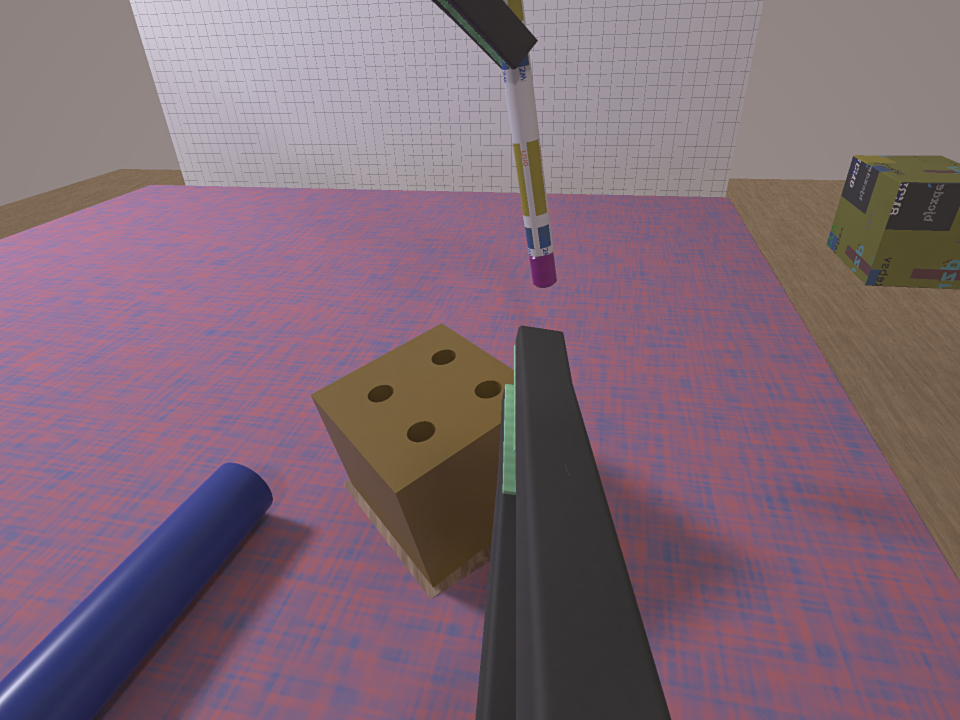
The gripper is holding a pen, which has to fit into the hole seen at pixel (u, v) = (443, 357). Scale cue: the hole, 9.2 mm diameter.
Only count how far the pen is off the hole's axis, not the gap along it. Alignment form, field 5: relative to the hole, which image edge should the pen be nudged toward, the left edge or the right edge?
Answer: Left edge
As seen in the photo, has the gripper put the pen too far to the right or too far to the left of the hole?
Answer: It has put it too far to the right.
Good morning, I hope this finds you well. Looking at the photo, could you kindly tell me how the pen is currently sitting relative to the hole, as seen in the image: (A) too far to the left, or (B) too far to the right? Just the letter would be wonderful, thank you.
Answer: B
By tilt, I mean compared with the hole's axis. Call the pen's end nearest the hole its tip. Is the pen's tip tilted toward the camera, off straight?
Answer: Yes.
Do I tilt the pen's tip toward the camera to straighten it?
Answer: No.
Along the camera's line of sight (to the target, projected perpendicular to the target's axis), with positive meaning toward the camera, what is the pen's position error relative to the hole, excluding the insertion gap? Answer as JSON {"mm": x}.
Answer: {"mm": -8.6}
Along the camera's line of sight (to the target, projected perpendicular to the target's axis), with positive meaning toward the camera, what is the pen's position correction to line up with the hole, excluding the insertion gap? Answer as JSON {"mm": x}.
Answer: {"mm": 8.6}
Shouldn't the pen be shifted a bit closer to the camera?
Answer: Yes
